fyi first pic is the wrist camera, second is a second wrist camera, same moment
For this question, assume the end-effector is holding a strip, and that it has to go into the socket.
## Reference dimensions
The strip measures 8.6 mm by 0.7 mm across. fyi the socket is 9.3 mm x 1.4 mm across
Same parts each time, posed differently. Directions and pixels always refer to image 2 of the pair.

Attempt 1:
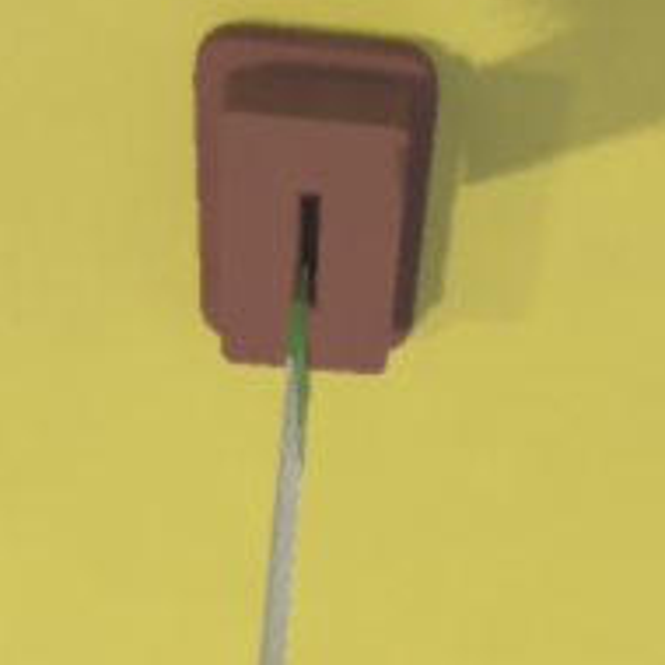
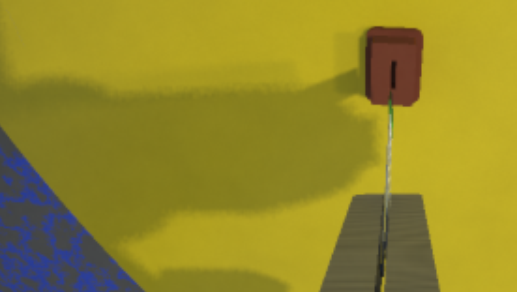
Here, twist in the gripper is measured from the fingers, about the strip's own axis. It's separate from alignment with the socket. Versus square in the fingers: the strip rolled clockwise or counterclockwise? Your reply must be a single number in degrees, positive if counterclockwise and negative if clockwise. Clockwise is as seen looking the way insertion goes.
0

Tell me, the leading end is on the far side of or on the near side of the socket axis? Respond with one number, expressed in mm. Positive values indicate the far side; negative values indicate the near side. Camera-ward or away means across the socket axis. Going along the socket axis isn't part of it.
+2.7

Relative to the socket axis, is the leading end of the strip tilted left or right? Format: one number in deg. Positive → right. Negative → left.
-1

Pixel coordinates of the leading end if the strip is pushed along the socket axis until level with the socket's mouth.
[392, 83]

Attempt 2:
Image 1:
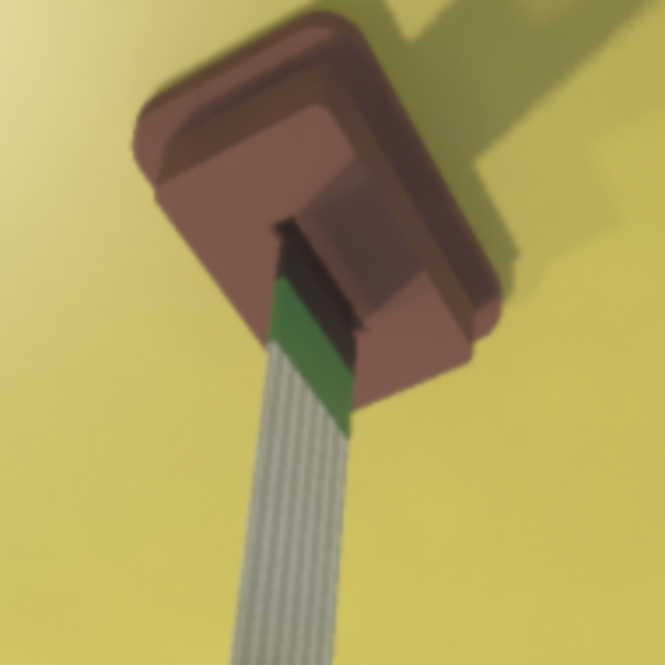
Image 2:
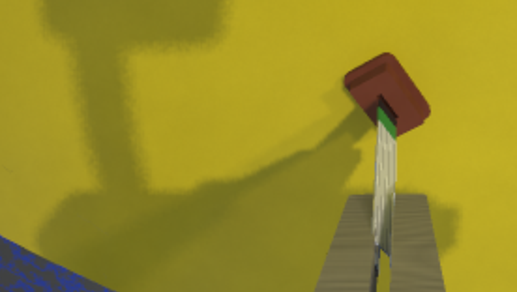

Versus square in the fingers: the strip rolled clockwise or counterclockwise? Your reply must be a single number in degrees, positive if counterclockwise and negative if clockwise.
+29

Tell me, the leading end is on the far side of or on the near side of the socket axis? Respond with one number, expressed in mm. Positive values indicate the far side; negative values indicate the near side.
0.0

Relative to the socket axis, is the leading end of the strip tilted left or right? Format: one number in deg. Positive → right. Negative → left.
0

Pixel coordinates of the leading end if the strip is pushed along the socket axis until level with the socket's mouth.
[387, 107]
